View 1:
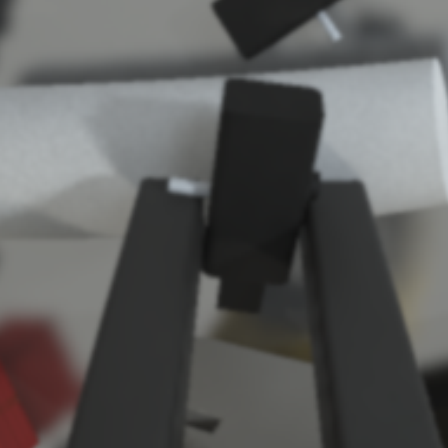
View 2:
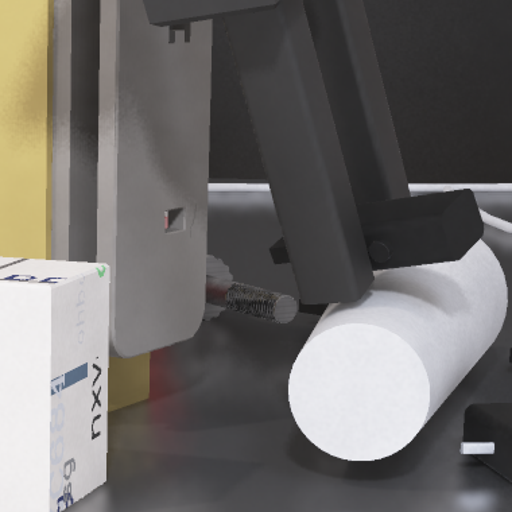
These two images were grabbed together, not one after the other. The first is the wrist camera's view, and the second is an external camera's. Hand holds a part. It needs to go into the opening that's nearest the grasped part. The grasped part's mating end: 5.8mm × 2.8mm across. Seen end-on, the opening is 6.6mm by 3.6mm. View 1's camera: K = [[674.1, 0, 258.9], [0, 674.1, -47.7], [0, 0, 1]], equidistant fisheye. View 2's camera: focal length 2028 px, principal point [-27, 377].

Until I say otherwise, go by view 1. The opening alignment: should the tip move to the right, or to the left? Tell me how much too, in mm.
Left, 4.7 mm

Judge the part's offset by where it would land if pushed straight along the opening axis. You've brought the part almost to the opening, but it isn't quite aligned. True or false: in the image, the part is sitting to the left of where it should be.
False

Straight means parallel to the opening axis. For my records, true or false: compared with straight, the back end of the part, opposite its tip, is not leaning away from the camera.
True

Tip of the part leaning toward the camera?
No

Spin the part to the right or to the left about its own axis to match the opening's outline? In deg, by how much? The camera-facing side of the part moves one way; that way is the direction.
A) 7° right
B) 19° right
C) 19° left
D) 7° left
C

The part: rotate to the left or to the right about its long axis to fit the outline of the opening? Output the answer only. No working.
Left

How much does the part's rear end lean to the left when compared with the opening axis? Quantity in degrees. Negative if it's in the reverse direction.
-3

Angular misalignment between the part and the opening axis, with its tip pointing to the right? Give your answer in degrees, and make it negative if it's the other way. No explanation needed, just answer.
-3

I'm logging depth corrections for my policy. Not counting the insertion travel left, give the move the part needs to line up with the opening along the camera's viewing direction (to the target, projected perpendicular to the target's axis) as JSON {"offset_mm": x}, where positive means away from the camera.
{"offset_mm": -1.0}
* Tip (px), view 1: [238, 304]
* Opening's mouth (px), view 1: [196, 418]
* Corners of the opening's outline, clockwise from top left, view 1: [180, 405], [221, 418], [212, 432], [170, 418]
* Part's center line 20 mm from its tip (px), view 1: [258, 190]
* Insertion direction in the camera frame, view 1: [-0.08, 1.00, 0.06]
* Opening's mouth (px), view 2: [175, 220]
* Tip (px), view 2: [279, 248]
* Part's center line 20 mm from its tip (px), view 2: [389, 234]
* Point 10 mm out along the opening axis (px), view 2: [229, 225]
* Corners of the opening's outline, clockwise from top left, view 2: [166, 211], [185, 207], [184, 229], [165, 233]
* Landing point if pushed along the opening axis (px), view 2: [163, 238]
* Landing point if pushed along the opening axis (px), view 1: [228, 416]

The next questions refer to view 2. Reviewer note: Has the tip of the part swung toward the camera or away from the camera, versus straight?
The tip has swung 9° away from the camera.

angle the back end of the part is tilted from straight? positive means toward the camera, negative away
+9°
